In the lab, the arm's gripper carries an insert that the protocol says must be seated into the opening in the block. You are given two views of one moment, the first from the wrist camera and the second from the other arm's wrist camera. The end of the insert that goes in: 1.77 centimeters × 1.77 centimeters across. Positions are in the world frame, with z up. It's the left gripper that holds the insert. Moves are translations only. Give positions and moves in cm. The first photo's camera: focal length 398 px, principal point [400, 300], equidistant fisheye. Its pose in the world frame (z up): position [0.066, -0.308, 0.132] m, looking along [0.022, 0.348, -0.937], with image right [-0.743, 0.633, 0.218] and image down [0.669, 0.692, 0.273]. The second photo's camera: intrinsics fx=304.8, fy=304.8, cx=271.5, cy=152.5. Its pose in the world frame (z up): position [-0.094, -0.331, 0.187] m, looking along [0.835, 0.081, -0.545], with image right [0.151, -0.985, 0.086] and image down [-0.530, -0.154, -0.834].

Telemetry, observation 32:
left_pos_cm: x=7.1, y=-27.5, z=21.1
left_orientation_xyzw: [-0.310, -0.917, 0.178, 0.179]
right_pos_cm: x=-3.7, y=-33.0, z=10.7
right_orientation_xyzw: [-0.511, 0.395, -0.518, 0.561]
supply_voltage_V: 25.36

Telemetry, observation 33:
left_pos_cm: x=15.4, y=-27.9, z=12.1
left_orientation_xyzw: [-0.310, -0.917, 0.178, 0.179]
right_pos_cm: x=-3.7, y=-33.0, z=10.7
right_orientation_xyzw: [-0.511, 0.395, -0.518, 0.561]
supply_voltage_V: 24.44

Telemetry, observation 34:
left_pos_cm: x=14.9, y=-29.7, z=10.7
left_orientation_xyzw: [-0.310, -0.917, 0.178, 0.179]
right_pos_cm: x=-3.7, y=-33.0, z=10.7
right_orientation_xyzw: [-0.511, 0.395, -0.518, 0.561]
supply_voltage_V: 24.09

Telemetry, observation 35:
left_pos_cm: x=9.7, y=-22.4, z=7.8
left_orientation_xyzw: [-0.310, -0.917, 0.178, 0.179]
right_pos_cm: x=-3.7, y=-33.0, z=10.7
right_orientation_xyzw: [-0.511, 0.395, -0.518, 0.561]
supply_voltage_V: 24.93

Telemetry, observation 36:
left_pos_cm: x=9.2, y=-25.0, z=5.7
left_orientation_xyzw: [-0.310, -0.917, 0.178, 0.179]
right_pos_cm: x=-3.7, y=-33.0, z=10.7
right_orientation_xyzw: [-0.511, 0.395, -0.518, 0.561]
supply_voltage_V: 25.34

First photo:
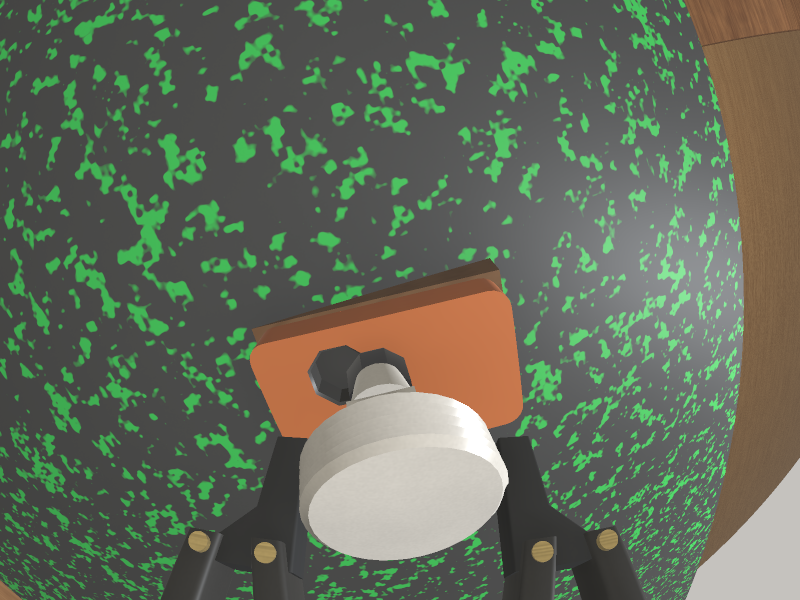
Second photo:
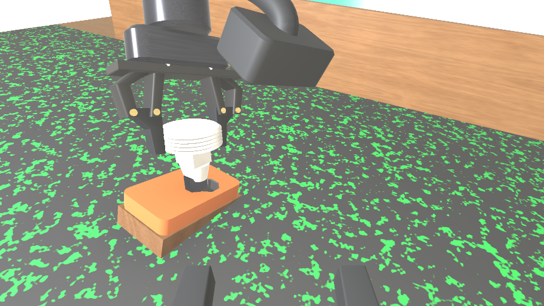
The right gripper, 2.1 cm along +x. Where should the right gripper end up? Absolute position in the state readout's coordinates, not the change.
x=-1.6, y=-33.0, z=10.7
